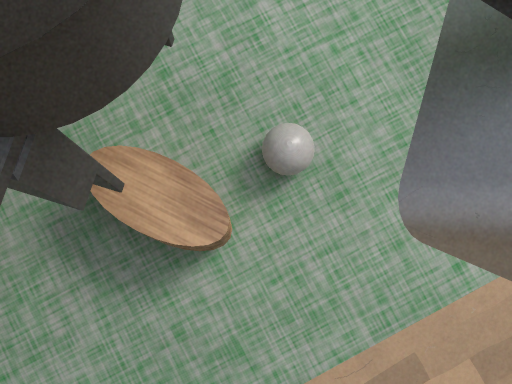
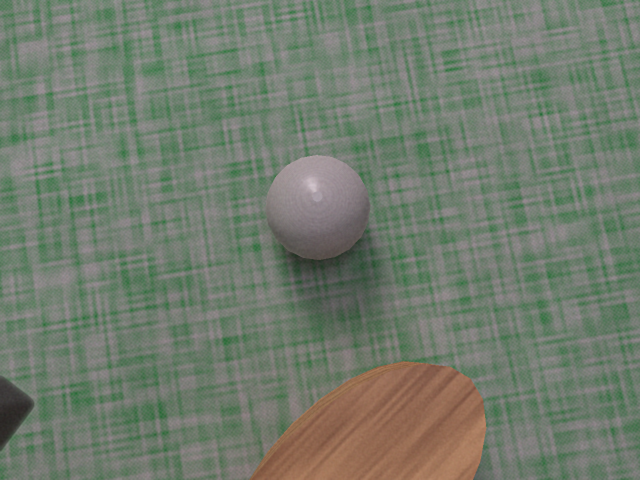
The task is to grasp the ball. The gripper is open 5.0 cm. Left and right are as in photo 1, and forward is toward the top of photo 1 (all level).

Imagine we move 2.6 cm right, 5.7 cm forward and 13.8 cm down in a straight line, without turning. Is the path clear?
Yes
